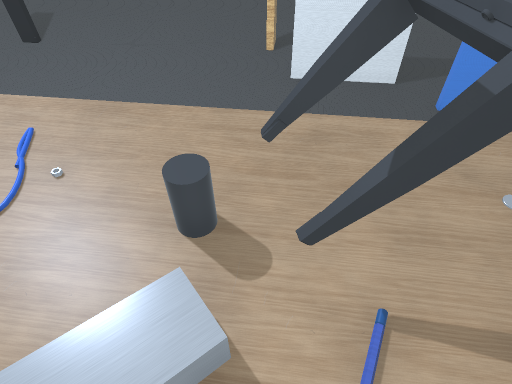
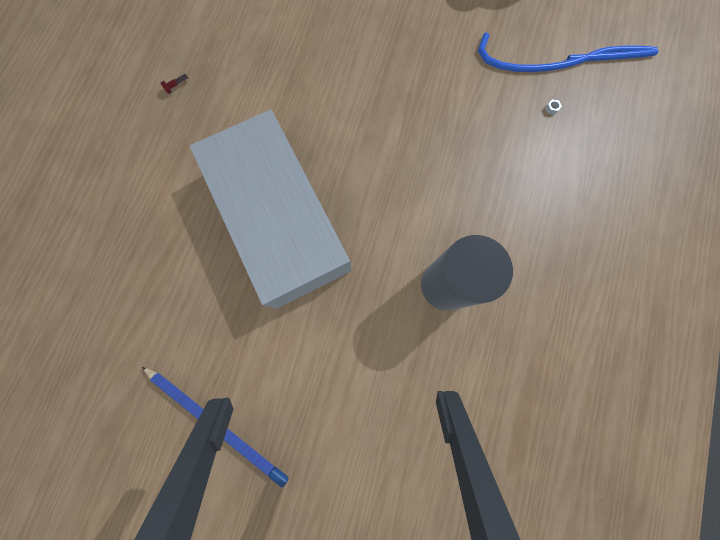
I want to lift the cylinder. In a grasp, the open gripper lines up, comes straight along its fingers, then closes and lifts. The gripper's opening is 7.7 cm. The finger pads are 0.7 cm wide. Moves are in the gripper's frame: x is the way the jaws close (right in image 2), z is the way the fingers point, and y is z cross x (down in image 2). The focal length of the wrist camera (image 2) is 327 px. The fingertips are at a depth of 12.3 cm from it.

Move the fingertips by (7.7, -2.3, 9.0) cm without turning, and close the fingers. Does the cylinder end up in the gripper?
No.
